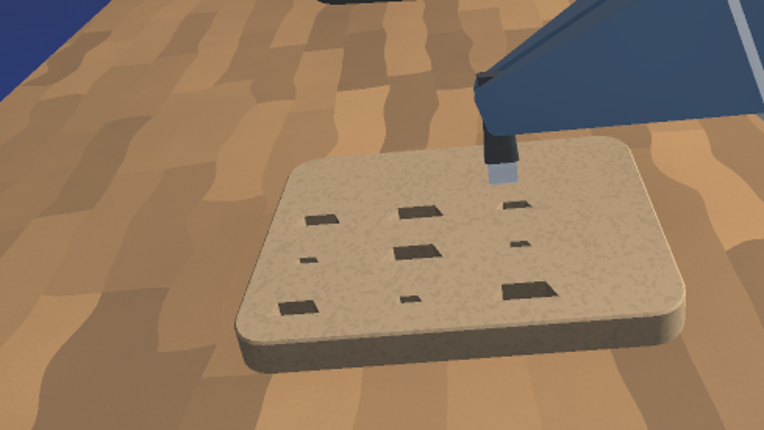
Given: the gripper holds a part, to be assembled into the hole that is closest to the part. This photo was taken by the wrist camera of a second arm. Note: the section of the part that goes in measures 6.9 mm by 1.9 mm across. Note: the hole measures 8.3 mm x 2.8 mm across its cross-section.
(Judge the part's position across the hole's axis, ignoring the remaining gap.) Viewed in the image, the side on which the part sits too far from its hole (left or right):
Left

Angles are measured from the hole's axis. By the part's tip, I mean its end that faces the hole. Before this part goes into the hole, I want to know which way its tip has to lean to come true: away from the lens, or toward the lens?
Away from the lens
